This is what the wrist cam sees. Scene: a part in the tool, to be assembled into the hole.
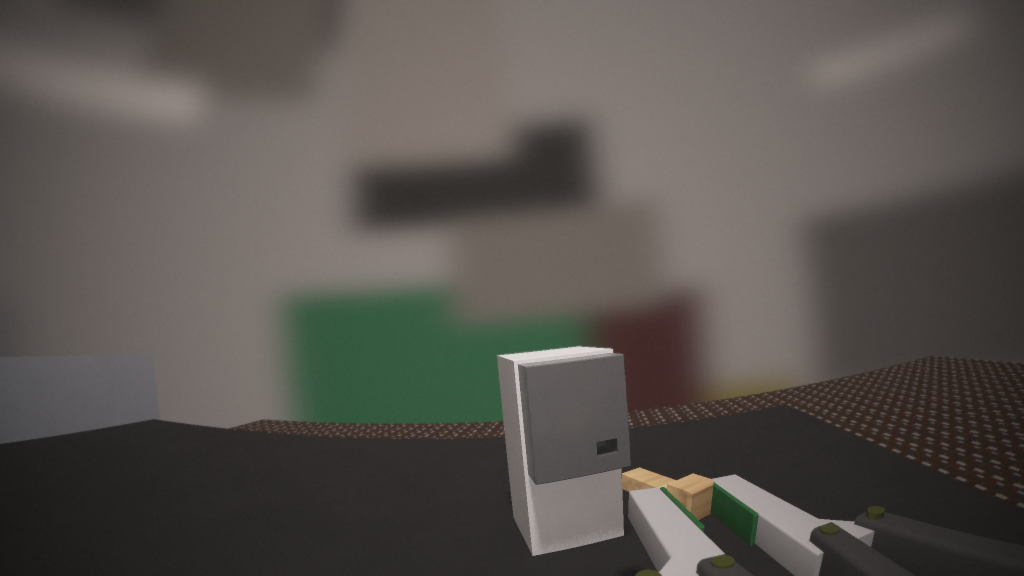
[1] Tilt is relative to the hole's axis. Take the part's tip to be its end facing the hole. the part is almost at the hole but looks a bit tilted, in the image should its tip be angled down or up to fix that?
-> its tip should be angled down.
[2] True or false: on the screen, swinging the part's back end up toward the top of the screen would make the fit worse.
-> False
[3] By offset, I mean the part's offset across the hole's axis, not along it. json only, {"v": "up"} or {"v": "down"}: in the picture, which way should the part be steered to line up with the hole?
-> {"v": "up"}
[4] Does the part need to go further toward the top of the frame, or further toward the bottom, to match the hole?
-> Further toward the top
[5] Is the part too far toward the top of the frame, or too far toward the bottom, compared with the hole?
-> Too far toward the bottom
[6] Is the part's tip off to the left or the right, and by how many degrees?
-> The left, 17.5°
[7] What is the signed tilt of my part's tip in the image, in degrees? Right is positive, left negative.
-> -17.5°
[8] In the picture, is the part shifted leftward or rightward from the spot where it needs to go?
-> It's shifted leftward.
